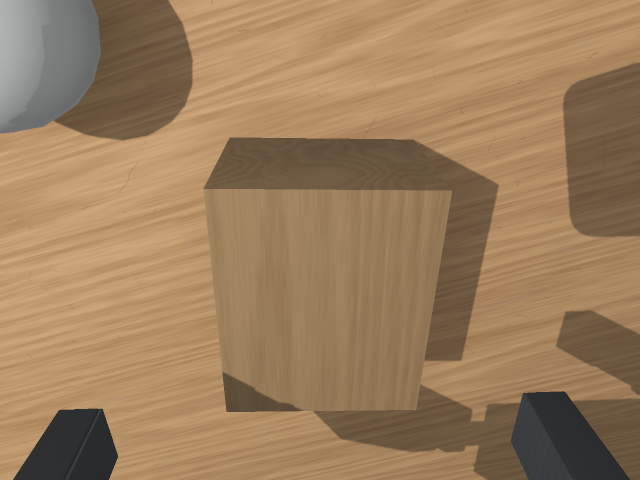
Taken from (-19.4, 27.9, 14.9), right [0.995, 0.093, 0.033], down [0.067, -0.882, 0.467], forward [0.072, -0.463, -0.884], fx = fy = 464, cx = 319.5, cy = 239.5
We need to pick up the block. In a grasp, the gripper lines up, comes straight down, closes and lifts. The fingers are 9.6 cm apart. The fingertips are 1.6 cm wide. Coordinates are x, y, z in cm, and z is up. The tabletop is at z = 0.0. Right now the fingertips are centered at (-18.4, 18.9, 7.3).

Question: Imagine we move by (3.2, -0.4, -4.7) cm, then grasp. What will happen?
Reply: A finger hits the block on the way in.

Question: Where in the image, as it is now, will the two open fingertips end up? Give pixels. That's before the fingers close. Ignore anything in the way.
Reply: (263, 327) and (549, 317)
